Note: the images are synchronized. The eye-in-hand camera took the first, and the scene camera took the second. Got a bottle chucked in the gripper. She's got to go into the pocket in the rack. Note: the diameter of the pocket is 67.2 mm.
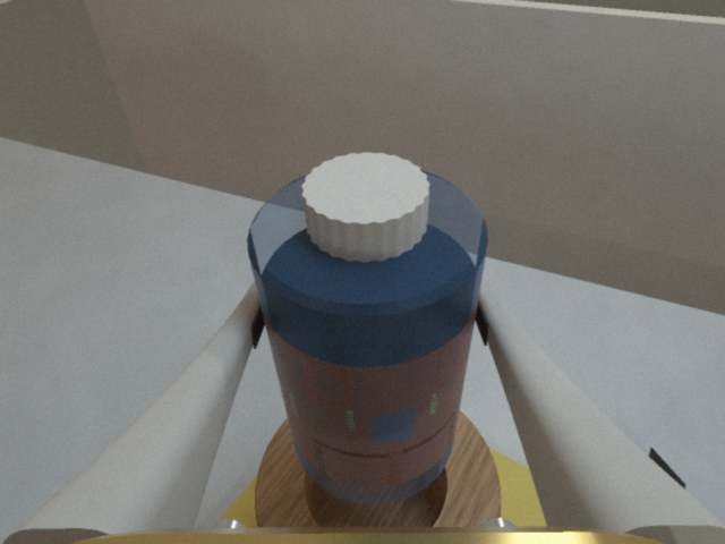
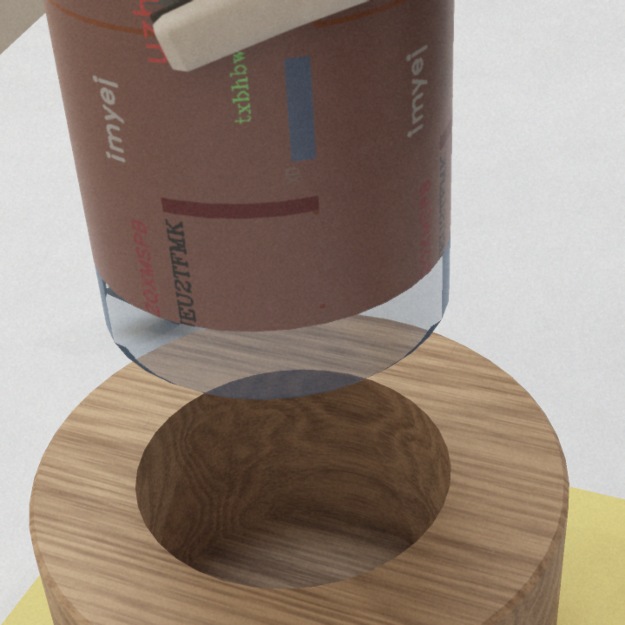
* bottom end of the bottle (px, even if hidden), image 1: (373, 426)
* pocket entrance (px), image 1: (375, 476)
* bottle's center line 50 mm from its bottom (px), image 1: (371, 350)
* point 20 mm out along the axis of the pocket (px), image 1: (374, 455)
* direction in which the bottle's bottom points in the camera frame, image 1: [0.03, 0.73, 0.68]
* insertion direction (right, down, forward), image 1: [0.04, 0.73, 0.68]
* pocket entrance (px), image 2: (292, 467)
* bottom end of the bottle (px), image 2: (277, 296)
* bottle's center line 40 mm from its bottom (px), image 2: (260, 105)
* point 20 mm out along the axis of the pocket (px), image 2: (286, 395)
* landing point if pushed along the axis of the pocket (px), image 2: (292, 467)
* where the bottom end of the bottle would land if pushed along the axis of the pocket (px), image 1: (375, 476)
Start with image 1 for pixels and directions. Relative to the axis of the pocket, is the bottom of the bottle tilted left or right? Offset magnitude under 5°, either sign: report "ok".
ok
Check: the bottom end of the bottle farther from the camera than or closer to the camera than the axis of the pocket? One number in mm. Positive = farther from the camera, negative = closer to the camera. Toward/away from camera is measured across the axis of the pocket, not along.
0.1
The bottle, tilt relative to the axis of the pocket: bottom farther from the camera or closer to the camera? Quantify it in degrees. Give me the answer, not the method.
0.0°
